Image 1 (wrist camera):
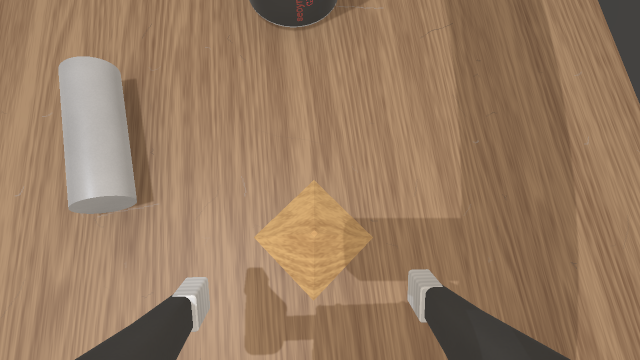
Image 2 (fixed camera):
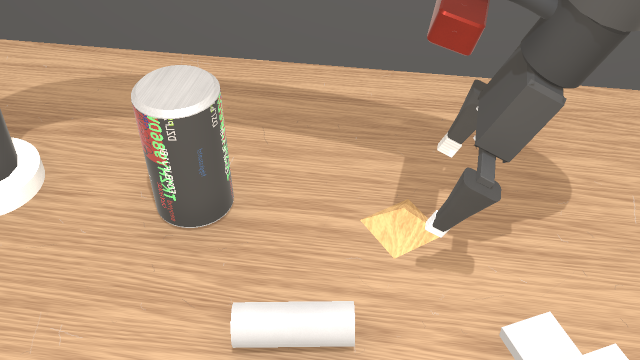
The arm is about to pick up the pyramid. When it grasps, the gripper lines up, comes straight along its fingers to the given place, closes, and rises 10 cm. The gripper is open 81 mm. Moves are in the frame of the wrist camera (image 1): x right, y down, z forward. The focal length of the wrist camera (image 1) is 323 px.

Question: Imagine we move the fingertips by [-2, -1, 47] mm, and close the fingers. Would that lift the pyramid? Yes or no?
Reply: No

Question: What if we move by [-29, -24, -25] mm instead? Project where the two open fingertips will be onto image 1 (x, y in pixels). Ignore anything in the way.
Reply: [94, 245] and [340, 237]

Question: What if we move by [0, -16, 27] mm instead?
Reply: [228, 241] and [392, 236]

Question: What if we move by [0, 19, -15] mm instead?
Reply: [195, 359] and [418, 350]
